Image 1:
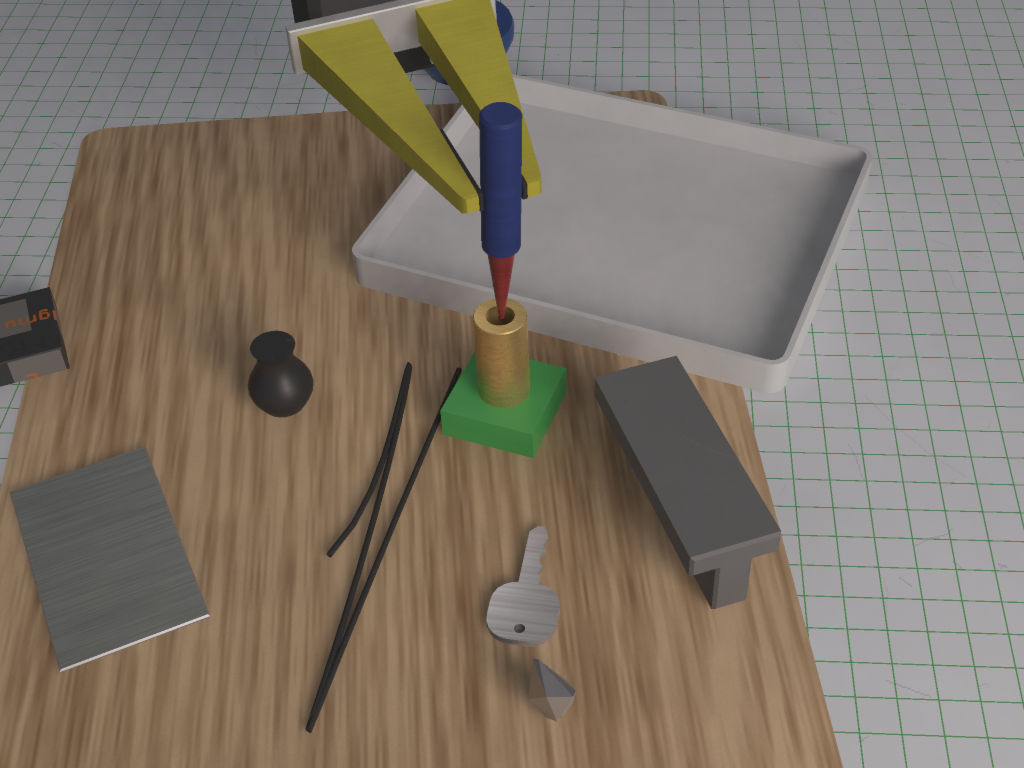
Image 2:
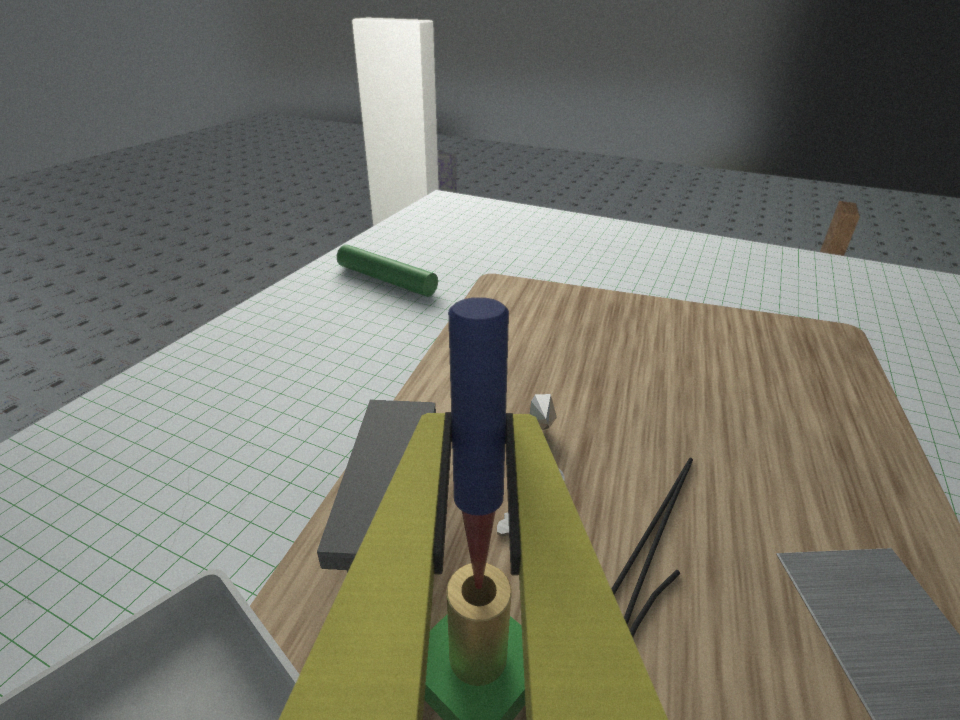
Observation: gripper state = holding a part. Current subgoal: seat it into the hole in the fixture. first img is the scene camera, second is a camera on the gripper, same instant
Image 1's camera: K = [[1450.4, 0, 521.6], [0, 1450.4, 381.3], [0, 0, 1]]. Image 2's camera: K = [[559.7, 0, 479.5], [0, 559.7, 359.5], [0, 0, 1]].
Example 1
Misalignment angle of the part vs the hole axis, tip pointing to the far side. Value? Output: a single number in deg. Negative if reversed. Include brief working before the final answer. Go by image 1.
If it were straight, the part would be seen about 48° from end-on
It's seen about 43° from end-on
Its top leans 48 - 43 = 5° to the near side, so its tip points to the far side
So: +5
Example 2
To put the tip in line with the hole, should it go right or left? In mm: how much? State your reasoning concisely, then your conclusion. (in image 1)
Tip at (501, 316), hole at (500, 315)
Gap along the axis ≈ 0.2 mm
Pushed straight in, it lands at (501, 317)
Its miss has a component of 1.3 px right
Scale that way ≈ 2.6 px/mm
Offset = 1.3 / 2.6 = 0.5 mm
So: Left, 0.5 mm
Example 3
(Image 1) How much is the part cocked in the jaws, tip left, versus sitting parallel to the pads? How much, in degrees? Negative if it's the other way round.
+1
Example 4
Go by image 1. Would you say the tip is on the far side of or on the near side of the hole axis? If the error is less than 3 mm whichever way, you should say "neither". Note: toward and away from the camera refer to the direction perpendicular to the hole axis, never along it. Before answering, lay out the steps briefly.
Image 1: tip at (501, 316), hole at (500, 315)
Image 2: tip at (478, 586), hole at (479, 589)
Let g be the gap along the axis, d the offset away from image 1's camera, and s the offset to the right in image 1
s ≈ 0.5 mm
In image 1 it looks -0.6 mm out along the axis: 0.74 g + 0.67 d = -0.6
In image 2 it looks 1.2 mm out along the axis: 0.55 g - 0.79 d + 0.26 s = 1.2
Solving: g = 0.3 mm, d = -1.2 mm
So: neither
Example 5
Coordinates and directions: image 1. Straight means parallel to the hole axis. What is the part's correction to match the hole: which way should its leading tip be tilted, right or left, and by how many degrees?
Right, 2 degrees
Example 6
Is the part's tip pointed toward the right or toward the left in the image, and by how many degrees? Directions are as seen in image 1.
Toward the left, 2°
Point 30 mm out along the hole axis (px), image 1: (496, 255)
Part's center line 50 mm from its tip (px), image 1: (501, 220)
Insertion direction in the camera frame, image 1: [0.03, 0.71, 0.71]
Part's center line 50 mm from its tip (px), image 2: (478, 466)
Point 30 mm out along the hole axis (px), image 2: (479, 528)
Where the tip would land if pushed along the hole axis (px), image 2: (478, 586)
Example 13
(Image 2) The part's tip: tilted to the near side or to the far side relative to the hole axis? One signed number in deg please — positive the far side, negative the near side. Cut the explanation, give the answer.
-5
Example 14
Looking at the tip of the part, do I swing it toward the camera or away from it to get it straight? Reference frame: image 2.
Away
